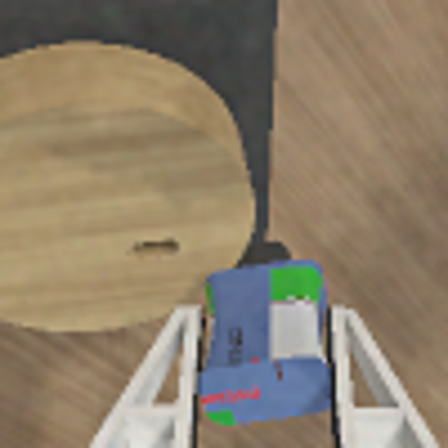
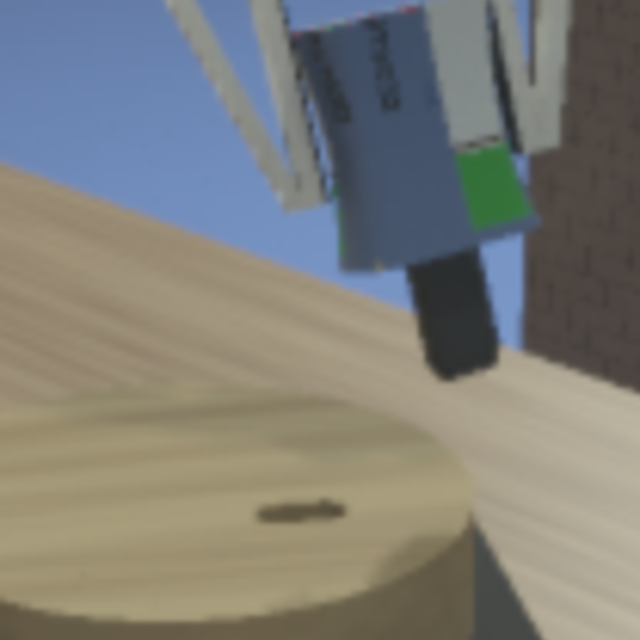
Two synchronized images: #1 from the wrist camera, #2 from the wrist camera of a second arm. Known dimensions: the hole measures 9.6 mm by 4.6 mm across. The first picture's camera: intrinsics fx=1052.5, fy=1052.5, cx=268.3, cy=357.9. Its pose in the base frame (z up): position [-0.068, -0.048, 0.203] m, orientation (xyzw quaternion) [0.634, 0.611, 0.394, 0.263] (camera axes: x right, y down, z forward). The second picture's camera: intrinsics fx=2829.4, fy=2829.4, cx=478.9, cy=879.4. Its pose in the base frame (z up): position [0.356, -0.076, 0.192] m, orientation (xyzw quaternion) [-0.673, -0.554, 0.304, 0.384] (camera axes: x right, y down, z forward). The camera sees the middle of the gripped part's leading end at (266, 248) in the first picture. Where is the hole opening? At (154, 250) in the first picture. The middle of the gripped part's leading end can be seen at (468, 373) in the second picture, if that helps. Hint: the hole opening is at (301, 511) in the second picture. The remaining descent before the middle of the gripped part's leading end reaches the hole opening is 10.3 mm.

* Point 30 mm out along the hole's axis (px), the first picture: (174, 379)
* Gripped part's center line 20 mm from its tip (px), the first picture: (266, 317)
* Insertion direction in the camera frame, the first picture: [-0.18, -0.82, 0.55]
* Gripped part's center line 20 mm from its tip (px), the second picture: (425, 185)
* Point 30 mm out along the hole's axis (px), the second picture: (296, 231)
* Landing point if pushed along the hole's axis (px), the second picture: (466, 463)
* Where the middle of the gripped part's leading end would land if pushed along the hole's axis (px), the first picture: (256, 206)

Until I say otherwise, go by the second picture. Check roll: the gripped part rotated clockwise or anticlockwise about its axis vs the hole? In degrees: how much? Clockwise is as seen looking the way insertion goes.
Can't tell exactly from this view: somewhere between 0° and 36° anticlockwise. A closer look or another angle would help.

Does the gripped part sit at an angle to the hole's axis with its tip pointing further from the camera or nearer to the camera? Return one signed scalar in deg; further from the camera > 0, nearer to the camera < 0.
-12

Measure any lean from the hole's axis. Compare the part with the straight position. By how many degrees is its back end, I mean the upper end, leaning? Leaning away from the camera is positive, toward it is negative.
+12°

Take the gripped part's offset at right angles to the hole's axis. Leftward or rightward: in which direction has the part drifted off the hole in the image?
Rightward

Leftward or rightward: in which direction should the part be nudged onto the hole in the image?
Leftward

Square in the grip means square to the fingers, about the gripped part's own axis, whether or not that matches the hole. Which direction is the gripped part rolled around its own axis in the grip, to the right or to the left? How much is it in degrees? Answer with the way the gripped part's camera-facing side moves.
Unclear from this view: somewhere between 6° left and 29° right. I'd look again from closer, or from another side.

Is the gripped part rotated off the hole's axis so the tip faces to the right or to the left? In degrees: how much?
13° right

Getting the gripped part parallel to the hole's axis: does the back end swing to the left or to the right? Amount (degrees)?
13° right

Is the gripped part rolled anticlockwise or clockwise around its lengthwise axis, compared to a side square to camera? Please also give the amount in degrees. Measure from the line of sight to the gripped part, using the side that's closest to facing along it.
Hard to tell from this view: somewhere between 9° anticlockwise and 45° anticlockwise. I'd look again from closer, or from another side.

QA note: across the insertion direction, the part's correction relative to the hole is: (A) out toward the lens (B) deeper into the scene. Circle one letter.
A

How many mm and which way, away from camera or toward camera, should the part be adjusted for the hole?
12.8 mm toward the camera.
